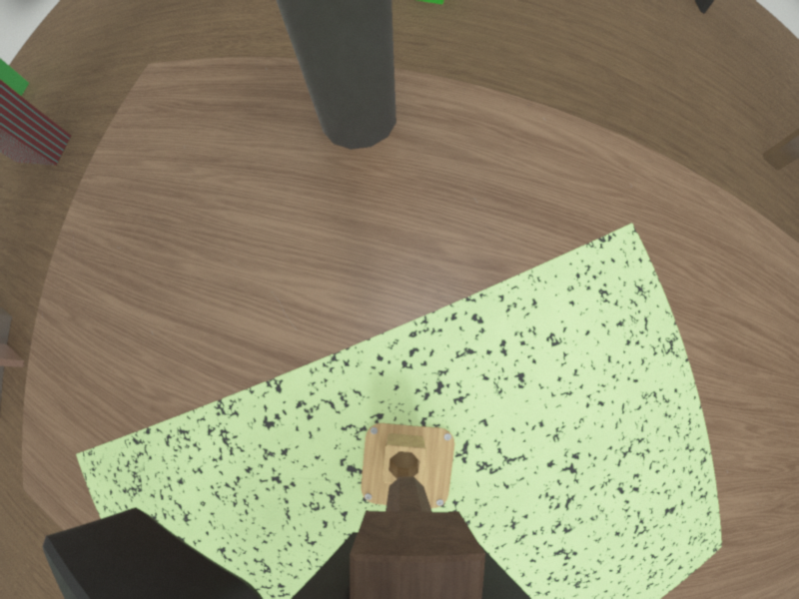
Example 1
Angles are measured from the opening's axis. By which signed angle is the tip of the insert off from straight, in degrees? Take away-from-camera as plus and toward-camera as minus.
+8.1°
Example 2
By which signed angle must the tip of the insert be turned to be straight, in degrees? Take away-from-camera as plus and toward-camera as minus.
-8.1°
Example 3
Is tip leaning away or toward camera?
away
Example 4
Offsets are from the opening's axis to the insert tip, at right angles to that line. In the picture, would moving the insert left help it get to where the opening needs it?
Yes
